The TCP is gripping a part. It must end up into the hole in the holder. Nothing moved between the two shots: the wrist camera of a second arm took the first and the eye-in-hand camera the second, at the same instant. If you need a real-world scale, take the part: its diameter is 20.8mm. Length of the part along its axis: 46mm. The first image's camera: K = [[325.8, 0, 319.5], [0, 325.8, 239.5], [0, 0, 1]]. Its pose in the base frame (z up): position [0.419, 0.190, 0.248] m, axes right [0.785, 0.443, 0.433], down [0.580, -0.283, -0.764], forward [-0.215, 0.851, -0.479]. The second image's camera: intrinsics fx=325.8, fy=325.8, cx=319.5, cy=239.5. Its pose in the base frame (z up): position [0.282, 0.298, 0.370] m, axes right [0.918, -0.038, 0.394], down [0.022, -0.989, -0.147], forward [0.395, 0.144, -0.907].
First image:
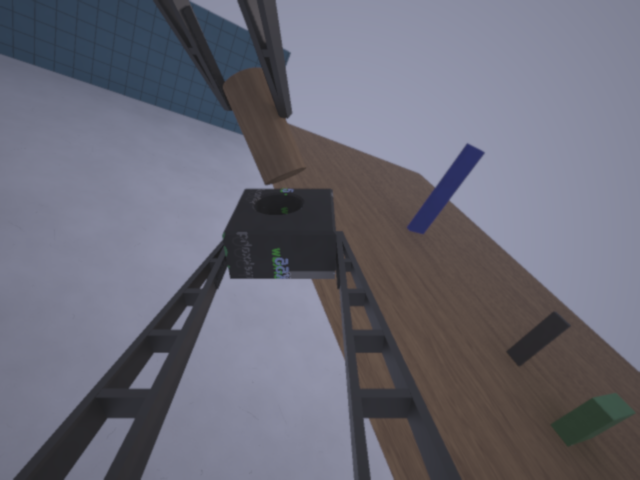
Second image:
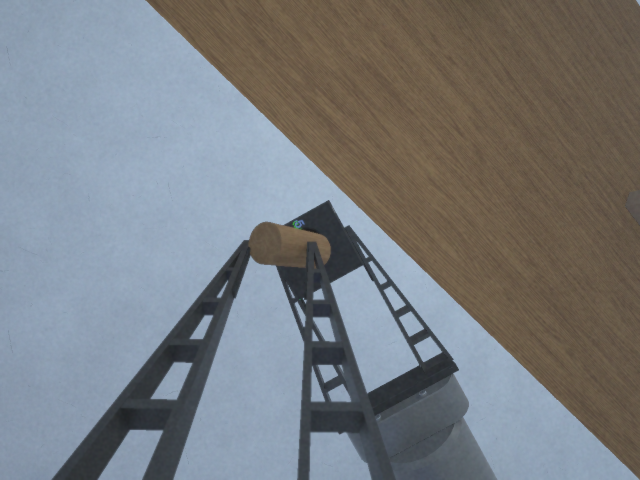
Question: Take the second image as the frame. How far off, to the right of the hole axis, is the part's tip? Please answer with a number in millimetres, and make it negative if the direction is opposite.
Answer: 5.9
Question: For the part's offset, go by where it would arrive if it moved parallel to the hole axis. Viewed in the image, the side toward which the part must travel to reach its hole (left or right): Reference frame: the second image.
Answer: Left
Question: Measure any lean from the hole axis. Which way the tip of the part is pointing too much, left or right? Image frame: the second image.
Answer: It points too much to the right.
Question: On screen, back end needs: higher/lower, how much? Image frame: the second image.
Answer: Lower, 10°
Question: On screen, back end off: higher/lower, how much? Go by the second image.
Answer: Higher, 10°
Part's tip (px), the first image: (285, 176)
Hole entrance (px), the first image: (278, 202)
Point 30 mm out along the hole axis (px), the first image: (273, 142)
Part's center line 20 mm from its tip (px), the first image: (268, 135)
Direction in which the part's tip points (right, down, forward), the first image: [0.39, 0.92, 0.09]
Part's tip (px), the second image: (315, 251)
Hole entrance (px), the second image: (306, 247)
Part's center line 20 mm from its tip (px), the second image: (296, 247)
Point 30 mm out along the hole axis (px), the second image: (305, 252)
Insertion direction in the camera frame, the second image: [-0.02, -0.07, 1.00]
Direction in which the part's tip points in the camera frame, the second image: [0.52, 0.11, 0.84]
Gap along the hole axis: 15.2 mm
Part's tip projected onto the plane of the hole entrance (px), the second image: (315, 248)
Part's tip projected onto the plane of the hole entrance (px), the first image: (287, 206)
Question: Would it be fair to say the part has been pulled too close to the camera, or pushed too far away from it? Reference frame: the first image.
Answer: pulled
